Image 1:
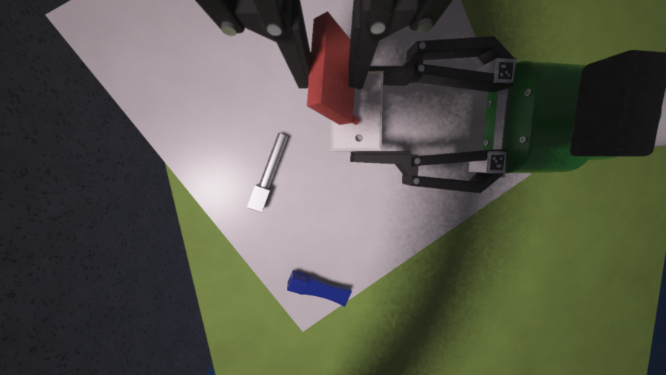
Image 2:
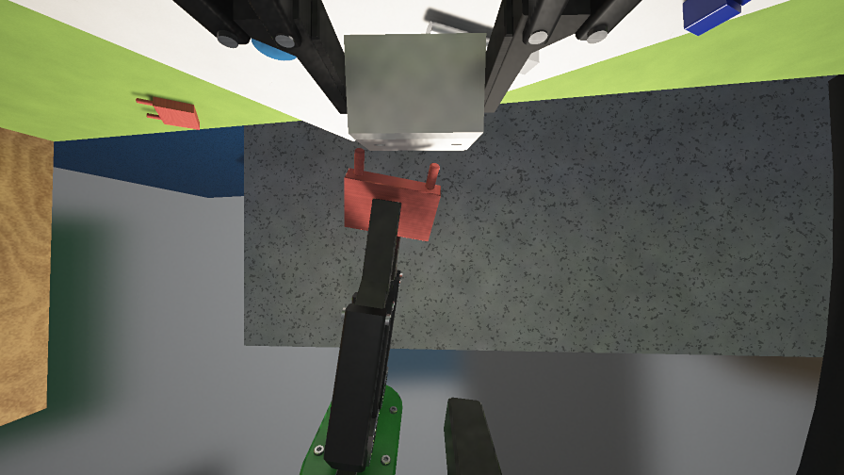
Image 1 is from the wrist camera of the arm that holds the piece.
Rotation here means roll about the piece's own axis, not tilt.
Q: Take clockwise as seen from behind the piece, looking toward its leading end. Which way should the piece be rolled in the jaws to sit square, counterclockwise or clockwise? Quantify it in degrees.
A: 5° counterclockwise

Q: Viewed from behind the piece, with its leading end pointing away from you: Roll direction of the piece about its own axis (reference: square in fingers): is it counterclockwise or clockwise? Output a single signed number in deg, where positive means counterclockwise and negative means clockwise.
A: -5

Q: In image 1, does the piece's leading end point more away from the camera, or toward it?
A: away

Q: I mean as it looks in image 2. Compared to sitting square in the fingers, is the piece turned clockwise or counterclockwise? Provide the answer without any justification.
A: counterclockwise

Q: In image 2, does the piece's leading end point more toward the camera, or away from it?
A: toward

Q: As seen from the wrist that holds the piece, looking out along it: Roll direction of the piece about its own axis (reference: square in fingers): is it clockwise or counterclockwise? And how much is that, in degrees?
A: 5° clockwise
